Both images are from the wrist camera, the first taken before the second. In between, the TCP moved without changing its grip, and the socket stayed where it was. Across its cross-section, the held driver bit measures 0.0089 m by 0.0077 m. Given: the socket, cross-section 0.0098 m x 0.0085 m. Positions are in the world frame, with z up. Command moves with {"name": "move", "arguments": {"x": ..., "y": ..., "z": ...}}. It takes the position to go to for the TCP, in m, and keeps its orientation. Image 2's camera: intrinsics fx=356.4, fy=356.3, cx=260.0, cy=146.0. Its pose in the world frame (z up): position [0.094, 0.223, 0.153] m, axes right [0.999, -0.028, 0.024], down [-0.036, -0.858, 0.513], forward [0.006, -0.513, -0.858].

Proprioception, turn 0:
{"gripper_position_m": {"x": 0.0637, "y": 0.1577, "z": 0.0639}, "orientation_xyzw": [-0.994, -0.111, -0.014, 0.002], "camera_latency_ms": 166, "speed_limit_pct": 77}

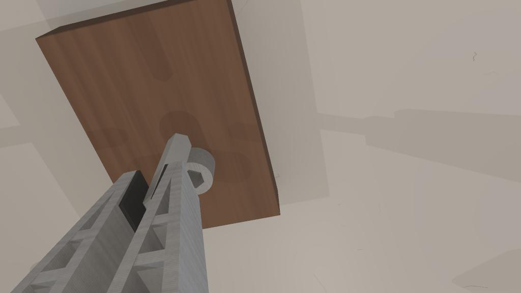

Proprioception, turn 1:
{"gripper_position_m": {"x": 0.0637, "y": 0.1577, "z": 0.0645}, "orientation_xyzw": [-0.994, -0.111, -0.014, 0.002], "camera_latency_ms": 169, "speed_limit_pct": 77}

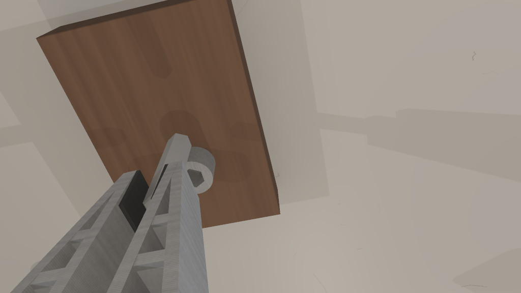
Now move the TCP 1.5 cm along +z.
{"name": "move", "arguments": {"x": 0.0637, "y": 0.1577, "z": 0.0795}}
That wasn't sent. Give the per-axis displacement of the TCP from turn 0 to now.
{"x": 0.0000, "y": 0.0000, "z": 0.0006}
